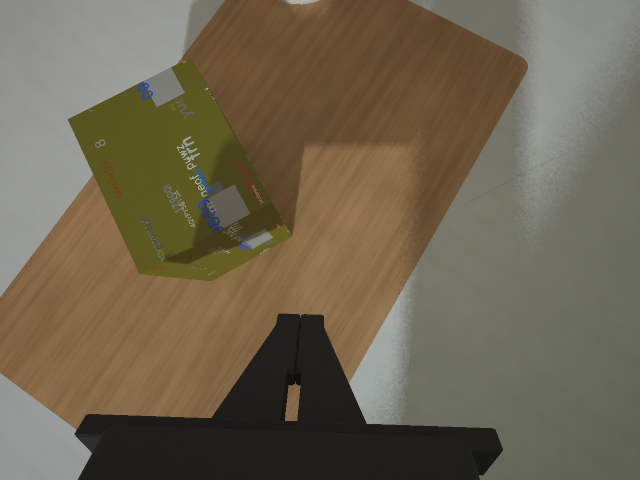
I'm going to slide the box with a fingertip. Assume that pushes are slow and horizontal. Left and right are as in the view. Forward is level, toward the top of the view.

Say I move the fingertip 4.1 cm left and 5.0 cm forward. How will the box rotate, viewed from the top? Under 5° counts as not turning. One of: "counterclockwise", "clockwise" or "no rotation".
no rotation

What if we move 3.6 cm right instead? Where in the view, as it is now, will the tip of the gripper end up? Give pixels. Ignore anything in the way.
[389, 320]

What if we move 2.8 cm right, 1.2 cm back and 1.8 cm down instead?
[364, 343]
